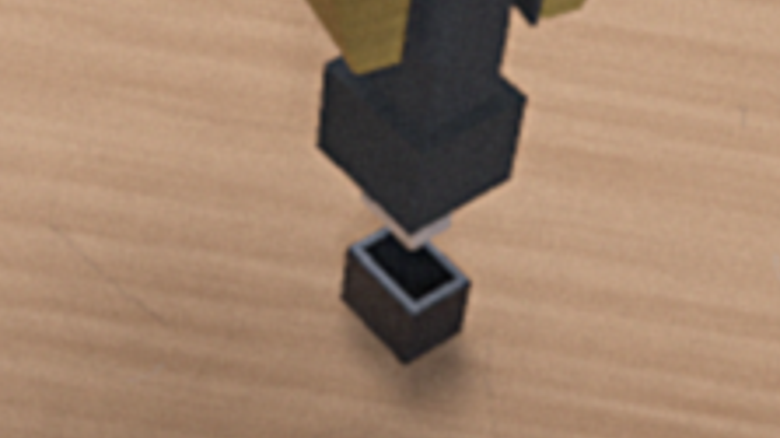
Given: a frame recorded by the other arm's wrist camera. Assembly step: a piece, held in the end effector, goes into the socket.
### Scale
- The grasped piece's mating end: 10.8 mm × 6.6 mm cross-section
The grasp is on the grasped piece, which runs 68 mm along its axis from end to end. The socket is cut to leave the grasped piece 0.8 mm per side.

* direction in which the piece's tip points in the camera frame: [0.00, 0.66, 0.75]
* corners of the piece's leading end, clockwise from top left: (362, 202), (398, 182), (447, 229), (411, 249)
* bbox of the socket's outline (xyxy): [360, 223, 458, 304]
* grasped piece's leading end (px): (404, 215)

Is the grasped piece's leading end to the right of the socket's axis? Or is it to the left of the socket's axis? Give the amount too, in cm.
left, 0.2 cm
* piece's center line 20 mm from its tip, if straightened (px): (420, 114)

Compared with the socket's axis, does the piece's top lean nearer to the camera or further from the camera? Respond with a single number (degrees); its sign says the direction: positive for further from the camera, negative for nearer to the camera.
+2

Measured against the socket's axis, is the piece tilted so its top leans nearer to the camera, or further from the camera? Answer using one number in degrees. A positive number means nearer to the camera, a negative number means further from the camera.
-2

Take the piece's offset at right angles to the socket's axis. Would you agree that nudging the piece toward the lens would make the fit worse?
Yes

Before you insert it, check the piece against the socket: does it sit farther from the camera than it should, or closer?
Closer
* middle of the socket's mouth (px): (409, 263)
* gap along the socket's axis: 1.9 cm
